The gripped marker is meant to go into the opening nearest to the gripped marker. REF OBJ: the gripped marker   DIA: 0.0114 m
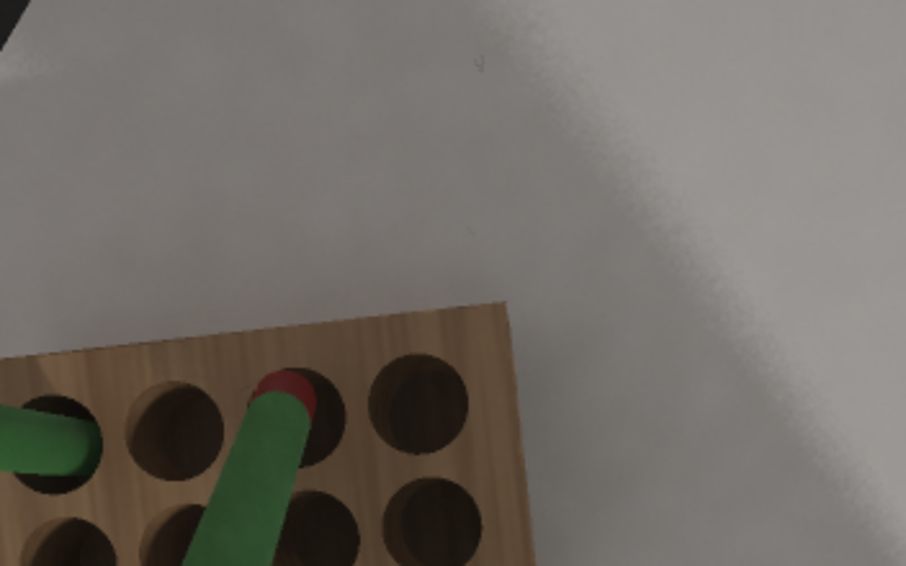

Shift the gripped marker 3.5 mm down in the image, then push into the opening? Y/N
No. Swing the gripped marker's rear end 4 degrees left and 24 degrees up in the image, pivoting on its leading end. Then make that move, and push it straight in.
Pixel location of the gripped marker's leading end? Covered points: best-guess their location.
(286, 397)
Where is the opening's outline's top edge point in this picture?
(295, 367)
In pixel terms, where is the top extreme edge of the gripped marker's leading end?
(284, 373)
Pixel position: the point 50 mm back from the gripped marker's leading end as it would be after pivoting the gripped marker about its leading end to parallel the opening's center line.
(217, 368)
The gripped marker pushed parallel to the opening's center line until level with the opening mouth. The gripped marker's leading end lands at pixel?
(289, 399)
